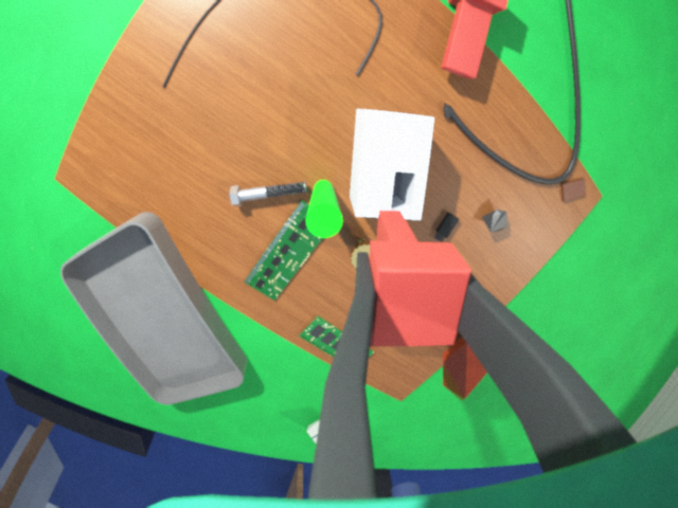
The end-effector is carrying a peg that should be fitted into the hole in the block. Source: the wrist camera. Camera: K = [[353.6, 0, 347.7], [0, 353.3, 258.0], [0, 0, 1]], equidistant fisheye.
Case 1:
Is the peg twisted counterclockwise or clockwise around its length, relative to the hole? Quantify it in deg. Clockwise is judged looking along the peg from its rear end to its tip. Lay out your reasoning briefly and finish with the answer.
Across its tip, its midline runs from [378, 229] to [396, 229]
Matched to the hole, that would run from [378, 229] to [396, 230]
So it's rolled about 2° counterclockwise
=> counterclockwise, 2°
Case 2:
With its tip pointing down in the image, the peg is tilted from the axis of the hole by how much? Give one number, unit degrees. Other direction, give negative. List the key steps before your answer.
Tip at [387, 229]
50 mm back along its center line: [402, 266]
If it were straight, that would be at [406, 265]
The difference has a component of 1.2 px down in the image
At about 1.89 px/mm, that's 1.2 / 1.89 = 0.6 mm
Its rear end leans asin(0.6 / 50) = 1° that way, so its tip points up in the image
=> -1
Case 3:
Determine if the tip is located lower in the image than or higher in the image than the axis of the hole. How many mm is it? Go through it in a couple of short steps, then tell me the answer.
Tip at [387, 229], hole at [403, 191]
Gap along the axis ≈ 34.1 mm
Pushed straight in, it lands at [379, 212]
Its miss has a component of 21.4 px down in the image
Scale that way ≈ 1.39 px/mm
Offset = 21.4 / 1.39 = 15.4 mm
=> lower, 15.4 mm
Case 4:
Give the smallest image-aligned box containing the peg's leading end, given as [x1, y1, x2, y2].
[377, 210, 398, 247]
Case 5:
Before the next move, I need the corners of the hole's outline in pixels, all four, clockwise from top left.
[394, 171], [415, 173], [410, 210], [390, 209]
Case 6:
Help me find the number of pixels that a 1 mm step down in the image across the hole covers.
1.4
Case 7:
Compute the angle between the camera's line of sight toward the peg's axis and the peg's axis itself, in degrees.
22°
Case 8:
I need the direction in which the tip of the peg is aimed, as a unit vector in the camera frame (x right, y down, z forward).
[-0.04, -0.43, 0.90]
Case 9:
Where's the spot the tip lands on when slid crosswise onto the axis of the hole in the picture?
[415, 205]
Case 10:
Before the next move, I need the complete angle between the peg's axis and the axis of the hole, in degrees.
2°
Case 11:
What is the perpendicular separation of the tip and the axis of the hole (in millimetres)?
22.4 mm
